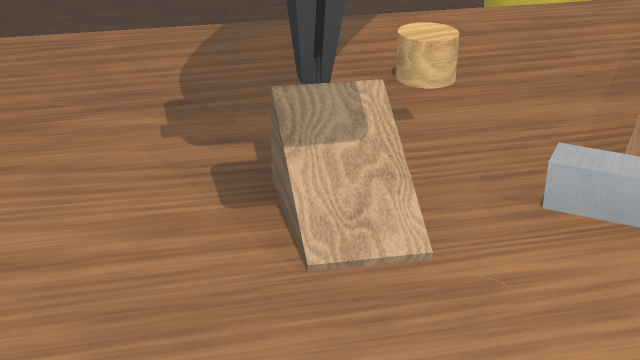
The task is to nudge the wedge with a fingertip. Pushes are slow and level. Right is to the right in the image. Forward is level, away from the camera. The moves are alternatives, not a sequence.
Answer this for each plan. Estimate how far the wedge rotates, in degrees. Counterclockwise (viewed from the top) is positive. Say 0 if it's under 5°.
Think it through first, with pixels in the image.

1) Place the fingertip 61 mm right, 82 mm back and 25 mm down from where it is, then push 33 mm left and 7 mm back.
Center of mass: [340, 171]
Path: [462, 215] to [382, 222]
Looking along the push, its line passes 31 mm left of the center of mass.
Pushing on the left turns it clockwise.
Answer: -23

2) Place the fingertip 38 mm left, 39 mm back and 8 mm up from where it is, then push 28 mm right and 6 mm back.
Center of mass: [340, 171]
Path: [224, 96] to [288, 103]
Looking along the push, its line passes 10 mm left of the center of mass.
Pushing on the left turns it clockwise.
Answer: -11
